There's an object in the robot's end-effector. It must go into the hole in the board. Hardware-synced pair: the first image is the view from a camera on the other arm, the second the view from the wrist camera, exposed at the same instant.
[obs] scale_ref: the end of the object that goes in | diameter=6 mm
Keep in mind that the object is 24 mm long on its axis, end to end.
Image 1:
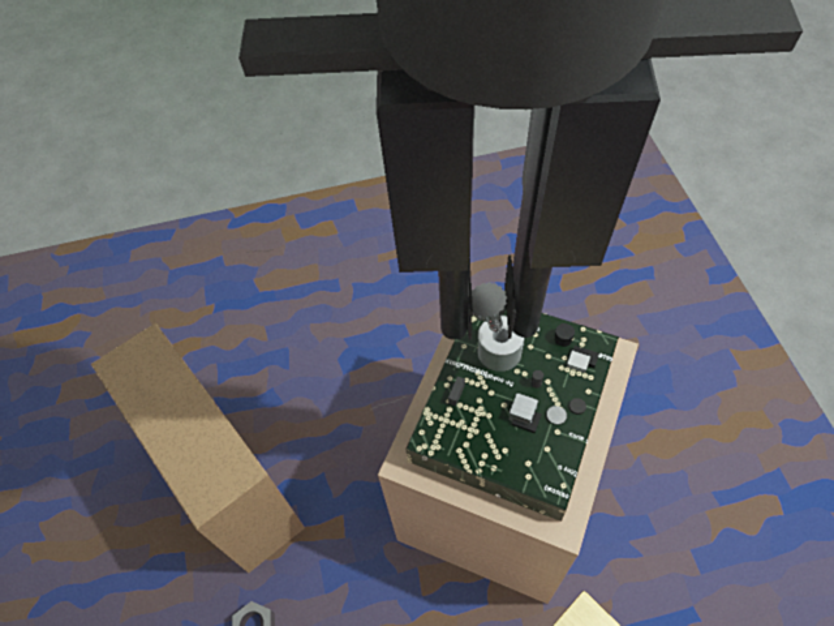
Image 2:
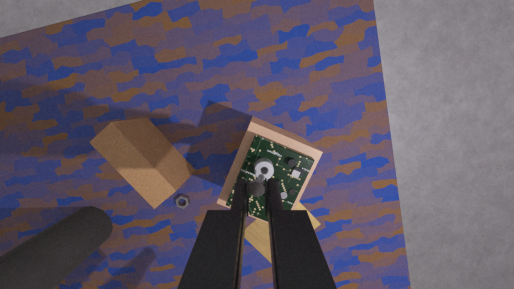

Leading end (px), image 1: (496, 325)
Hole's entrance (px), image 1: (501, 334)
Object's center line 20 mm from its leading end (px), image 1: (488, 304)
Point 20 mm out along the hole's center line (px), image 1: (504, 307)
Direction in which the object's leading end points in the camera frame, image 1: [0.24, 0.42, 0.87]
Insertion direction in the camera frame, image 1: [0.05, 0.54, 0.84]
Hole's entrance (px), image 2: (264, 170)
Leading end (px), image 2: (261, 176)
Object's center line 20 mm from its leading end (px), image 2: (257, 187)
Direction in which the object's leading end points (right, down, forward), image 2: [0.19, -0.29, 0.94]
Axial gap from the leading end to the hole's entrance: 11 mm
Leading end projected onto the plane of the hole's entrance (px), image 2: (261, 173)
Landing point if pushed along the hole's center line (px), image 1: (495, 339)
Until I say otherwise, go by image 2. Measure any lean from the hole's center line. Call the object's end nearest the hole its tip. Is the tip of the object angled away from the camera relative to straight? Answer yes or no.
no
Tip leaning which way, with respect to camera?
Toward the camera.
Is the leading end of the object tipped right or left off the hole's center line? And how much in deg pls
Right, 12 degrees
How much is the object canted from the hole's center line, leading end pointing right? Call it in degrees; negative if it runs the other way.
12
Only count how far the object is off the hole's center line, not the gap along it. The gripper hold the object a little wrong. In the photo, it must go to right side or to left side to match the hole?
Right side
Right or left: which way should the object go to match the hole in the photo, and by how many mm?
Right, 3 mm
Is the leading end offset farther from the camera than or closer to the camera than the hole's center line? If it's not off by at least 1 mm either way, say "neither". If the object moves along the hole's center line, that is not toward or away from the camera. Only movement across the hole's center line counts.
Farther
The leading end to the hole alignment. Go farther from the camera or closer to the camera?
Closer
